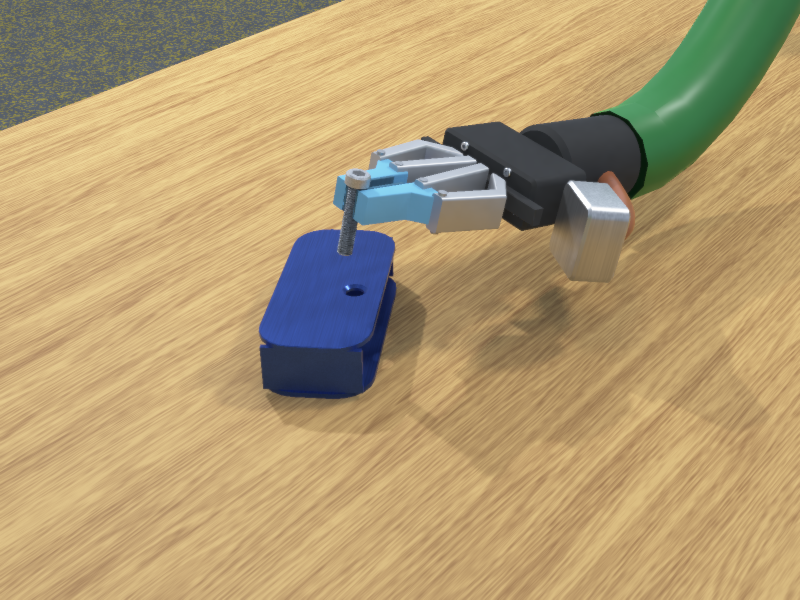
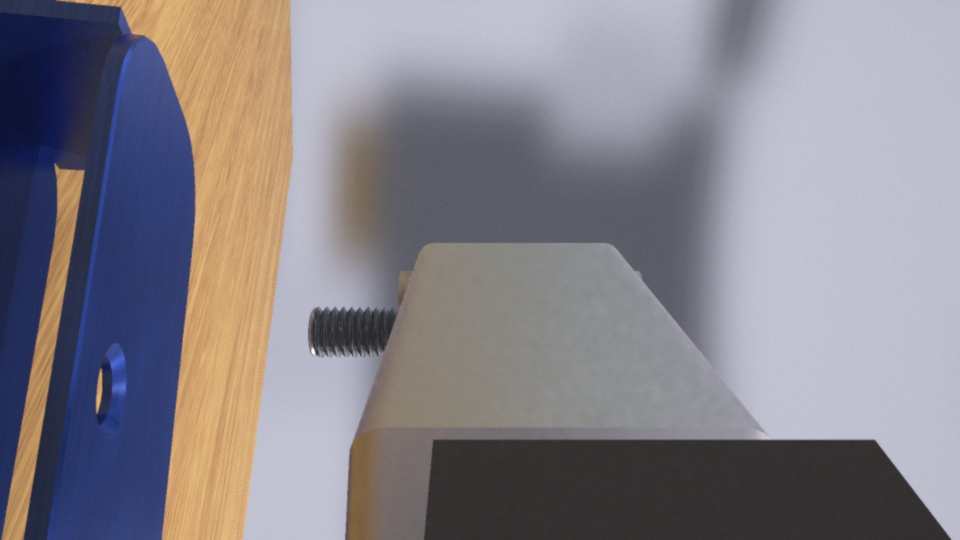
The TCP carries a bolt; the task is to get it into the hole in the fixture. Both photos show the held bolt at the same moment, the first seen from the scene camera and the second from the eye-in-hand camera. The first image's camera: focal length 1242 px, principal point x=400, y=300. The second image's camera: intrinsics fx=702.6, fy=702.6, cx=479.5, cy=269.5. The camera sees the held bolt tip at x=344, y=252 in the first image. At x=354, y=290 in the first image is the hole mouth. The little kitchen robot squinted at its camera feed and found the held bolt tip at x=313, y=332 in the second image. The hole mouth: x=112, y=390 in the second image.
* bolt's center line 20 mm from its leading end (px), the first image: x=351, y=217
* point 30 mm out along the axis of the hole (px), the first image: x=352, y=238
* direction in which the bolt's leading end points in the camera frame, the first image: [-0.18, 0.86, 0.48]
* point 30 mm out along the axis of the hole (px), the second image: x=333, y=390
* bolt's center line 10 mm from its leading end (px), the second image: x=378, y=332
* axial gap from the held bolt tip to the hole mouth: 26.7 mm
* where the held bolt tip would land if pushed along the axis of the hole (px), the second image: x=126, y=329
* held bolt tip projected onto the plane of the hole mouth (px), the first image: x=346, y=298
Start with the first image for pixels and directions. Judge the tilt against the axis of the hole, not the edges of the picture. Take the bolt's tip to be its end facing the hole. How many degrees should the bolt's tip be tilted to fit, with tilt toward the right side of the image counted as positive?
12°
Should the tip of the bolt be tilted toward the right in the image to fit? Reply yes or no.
yes
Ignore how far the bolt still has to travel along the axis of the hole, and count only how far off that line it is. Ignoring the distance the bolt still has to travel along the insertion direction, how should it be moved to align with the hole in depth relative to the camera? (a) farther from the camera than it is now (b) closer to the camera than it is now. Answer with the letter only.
a
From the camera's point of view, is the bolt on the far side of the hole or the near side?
The near side
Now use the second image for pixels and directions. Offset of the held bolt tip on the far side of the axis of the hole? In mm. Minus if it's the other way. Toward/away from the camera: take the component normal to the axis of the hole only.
4.6
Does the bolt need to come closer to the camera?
Yes.
